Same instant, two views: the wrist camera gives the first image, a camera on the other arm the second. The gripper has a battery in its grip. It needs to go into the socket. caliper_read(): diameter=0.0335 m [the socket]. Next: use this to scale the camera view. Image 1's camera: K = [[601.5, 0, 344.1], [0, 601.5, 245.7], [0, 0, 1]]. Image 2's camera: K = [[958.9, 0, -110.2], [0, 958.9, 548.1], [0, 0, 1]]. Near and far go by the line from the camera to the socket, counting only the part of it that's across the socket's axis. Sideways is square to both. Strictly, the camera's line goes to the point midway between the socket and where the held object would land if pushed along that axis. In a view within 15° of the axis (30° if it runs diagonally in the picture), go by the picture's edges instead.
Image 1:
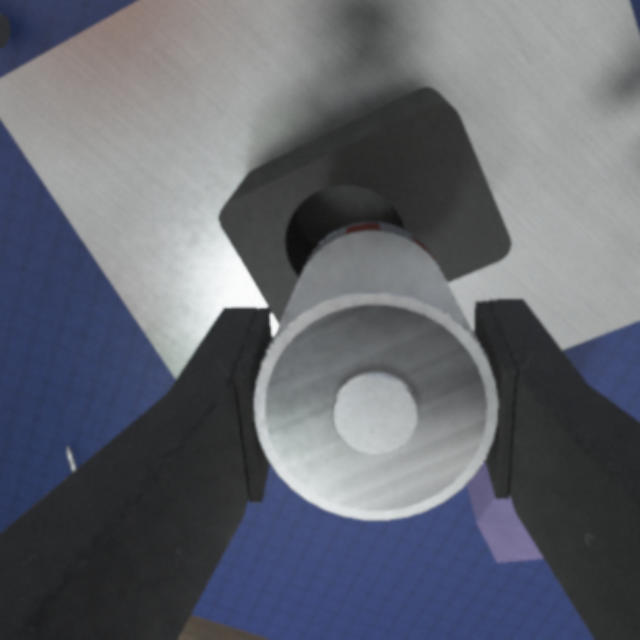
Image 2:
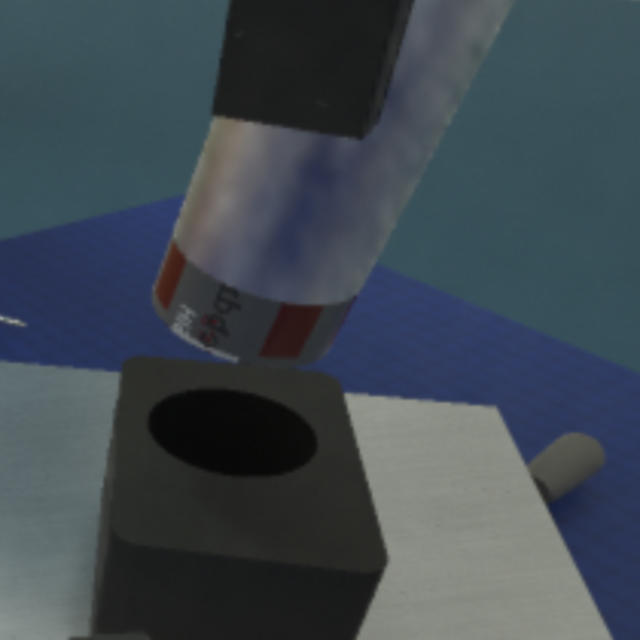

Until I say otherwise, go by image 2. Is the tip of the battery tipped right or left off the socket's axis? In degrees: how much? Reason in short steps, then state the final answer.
Tip at [239, 317]
30 mm back along its center line: [310, 155]
If it were straight, that would be at [279, 147]
The difference has a component of 32.7 px right
At about 6.53 px/mm, that's 32.7 / 6.53 = 5.0 mm
Its tail end leans asin(5.0 / 30) = 10° that way, so its tip points left
=> Left, 10°

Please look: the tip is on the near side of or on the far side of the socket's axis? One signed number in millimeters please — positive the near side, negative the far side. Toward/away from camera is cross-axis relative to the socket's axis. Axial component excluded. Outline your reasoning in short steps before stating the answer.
Image 2: tip at [239, 317], socket at [231, 430]
Image 1: tip at [371, 291], socket at [345, 244]
Let g be the gap along the axis, d the offset away from image 2's camera, and s the offset to the right in image 2
s ≈ -3.4 mm
In image 2 it looks 20.2 mm out along the axis: 0.86 g + 0.51 d = 20.2
In image 1 it looks 6.8 mm across the axis (right is positive): -0.94 d - 0.35 s = 6.8
Solving: g = 27.0 mm, d = -6.0 mm
=> 6.0

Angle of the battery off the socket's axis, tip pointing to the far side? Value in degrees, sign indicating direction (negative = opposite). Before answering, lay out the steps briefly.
If it were straight, the battery would be seen about 65° from end-on
It's seen about 63° from end-on
Its tail end leans 65 - 63 = 2° to the near side, so its tip points to the far side
=> 2
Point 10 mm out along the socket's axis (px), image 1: [344, 257]
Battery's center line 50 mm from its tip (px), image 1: [374, 378]
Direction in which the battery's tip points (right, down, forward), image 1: [0.03, -0.19, 0.98]
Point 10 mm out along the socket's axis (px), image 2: [241, 387]
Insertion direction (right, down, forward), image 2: [0.02, 0.77, 0.64]
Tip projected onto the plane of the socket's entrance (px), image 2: [210, 442]
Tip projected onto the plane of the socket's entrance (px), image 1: [369, 249]
